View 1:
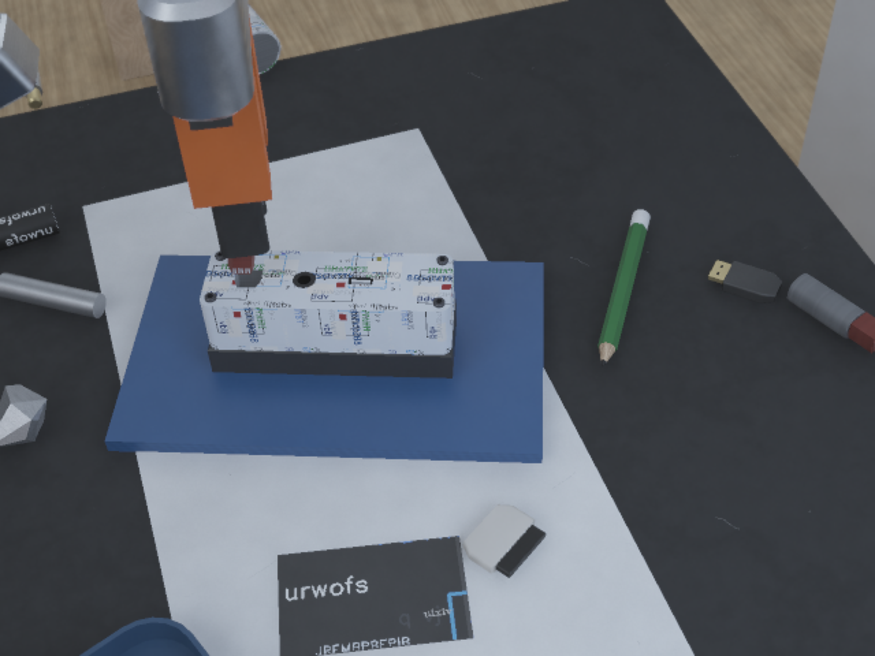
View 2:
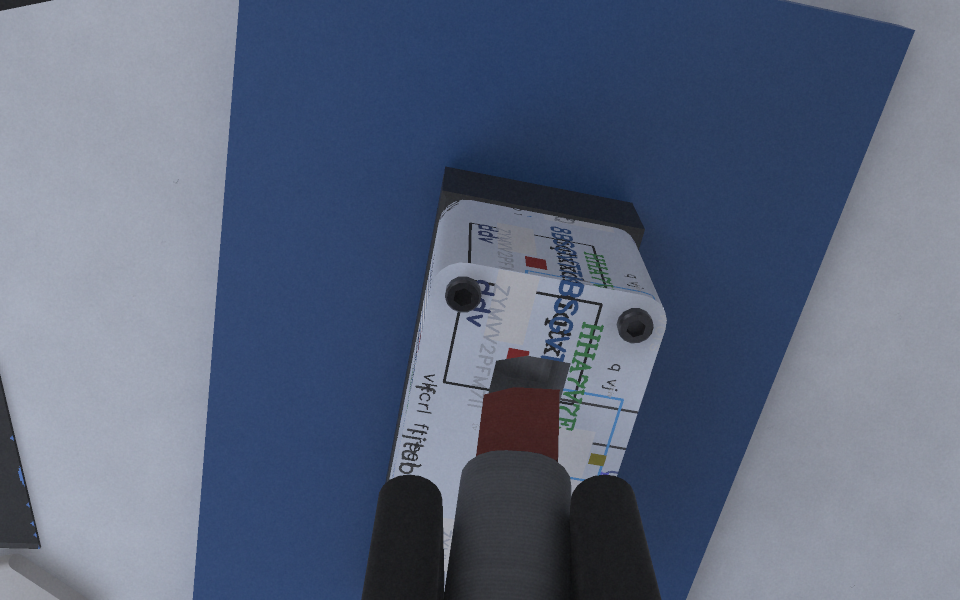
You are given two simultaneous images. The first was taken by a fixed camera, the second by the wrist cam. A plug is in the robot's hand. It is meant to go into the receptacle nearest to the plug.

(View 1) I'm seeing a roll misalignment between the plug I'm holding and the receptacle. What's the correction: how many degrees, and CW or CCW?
11.4° CW
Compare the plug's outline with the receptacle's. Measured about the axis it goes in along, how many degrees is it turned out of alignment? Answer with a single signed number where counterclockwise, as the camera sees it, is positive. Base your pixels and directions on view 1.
+11.4 degrees
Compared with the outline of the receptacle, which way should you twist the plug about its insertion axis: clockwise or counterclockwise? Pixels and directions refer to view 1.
Twist it clockwise.
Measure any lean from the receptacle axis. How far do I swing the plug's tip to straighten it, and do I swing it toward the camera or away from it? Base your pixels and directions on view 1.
6.2°, toward the camera
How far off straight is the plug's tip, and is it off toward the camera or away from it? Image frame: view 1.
6.2°, away from the camera
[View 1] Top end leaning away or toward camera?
toward
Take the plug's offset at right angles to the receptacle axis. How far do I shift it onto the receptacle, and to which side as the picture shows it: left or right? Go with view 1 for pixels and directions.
2.1 mm to the right
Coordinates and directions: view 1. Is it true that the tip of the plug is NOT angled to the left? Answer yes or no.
no
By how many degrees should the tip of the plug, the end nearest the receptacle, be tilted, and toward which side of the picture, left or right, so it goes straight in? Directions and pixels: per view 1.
9.9° to the right
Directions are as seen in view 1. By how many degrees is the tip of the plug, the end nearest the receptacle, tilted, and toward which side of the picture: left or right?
9.9° to the left
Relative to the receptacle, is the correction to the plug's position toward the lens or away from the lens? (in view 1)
Away from the lens
